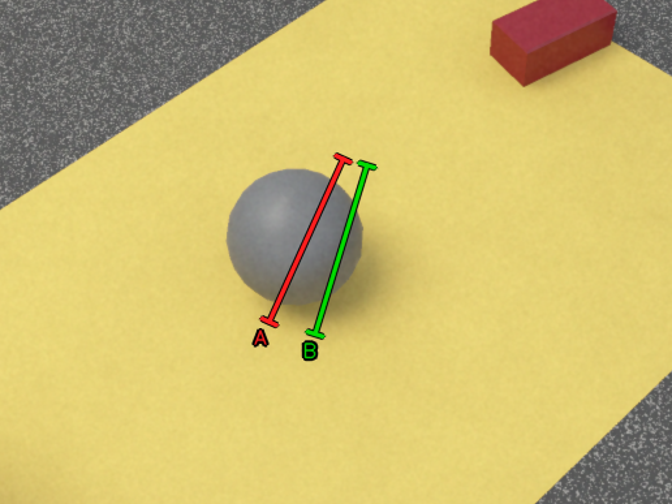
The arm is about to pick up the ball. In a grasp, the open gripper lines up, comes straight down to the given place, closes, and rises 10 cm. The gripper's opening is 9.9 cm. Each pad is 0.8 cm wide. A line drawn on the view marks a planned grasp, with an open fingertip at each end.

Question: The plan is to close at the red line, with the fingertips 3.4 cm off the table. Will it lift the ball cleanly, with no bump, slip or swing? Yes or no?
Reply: Yes
